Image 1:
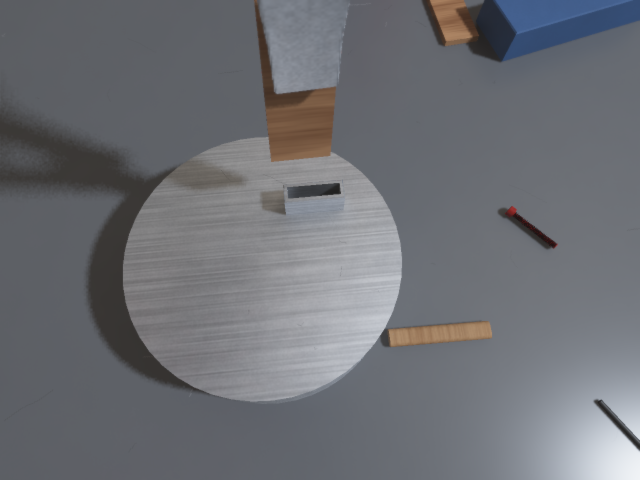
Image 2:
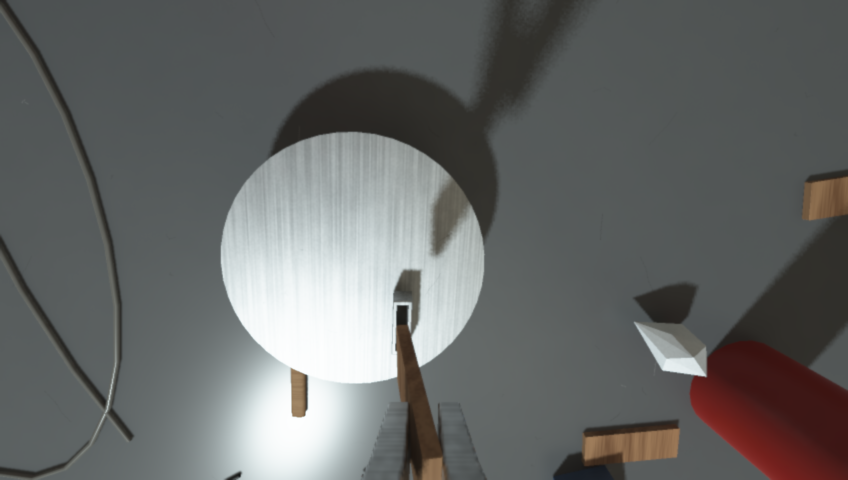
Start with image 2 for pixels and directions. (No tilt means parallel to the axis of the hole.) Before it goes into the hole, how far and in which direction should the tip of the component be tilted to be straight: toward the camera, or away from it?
2° away from the camera

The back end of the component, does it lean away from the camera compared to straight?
Yes

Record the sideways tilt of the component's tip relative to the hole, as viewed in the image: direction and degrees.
Left, 6°

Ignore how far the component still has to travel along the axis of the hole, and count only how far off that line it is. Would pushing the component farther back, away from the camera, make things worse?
No

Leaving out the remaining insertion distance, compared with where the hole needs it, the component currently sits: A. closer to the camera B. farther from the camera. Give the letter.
A

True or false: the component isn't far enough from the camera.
True

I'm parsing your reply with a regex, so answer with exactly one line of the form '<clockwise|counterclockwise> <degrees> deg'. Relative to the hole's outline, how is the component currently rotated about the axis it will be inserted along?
counterclockwise 3 deg
